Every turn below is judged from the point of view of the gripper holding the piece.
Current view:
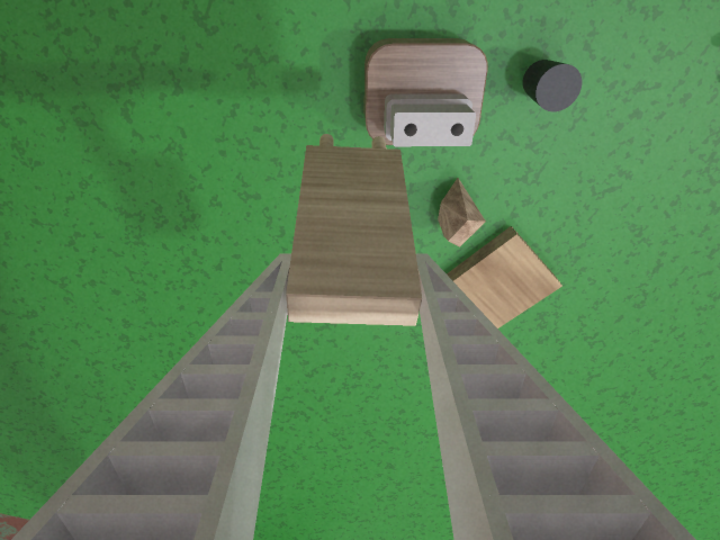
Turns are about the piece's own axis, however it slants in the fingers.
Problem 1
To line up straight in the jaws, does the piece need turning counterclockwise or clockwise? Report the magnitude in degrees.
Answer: 3° counterclockwise
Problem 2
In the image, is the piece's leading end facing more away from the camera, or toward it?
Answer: away
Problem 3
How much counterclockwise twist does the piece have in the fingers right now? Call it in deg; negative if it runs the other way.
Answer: -3
